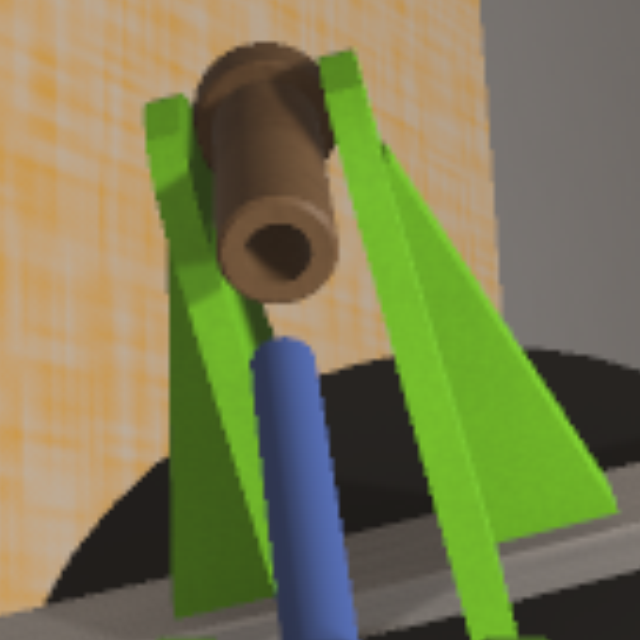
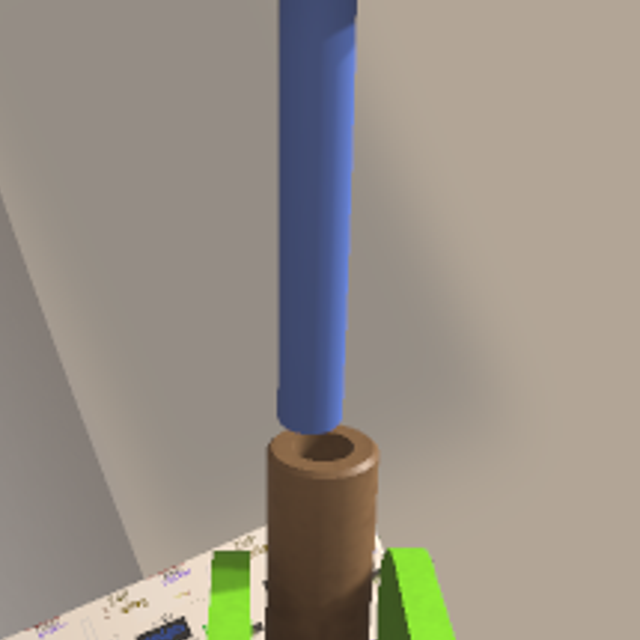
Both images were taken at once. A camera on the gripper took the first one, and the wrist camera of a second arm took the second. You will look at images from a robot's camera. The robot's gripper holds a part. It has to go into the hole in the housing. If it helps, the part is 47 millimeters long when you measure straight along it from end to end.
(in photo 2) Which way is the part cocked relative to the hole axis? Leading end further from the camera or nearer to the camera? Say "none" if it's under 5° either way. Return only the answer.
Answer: Further

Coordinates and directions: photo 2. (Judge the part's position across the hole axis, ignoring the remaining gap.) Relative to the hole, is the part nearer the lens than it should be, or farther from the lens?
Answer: Nearer

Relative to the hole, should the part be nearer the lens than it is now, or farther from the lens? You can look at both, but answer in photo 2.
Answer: Farther

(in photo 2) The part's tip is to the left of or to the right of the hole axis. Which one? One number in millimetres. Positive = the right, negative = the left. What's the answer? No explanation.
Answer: -1
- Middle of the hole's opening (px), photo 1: (277, 253)
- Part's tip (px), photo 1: (282, 362)
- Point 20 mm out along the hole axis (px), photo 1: (292, 406)
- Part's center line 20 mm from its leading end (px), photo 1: (310, 573)
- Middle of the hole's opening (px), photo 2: (322, 446)
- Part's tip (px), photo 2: (309, 415)
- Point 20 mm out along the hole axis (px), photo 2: (327, 188)
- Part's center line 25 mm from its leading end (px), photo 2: (317, 67)
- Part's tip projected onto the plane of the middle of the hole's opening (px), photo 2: (308, 482)
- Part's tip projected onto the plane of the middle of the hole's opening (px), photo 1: (279, 324)
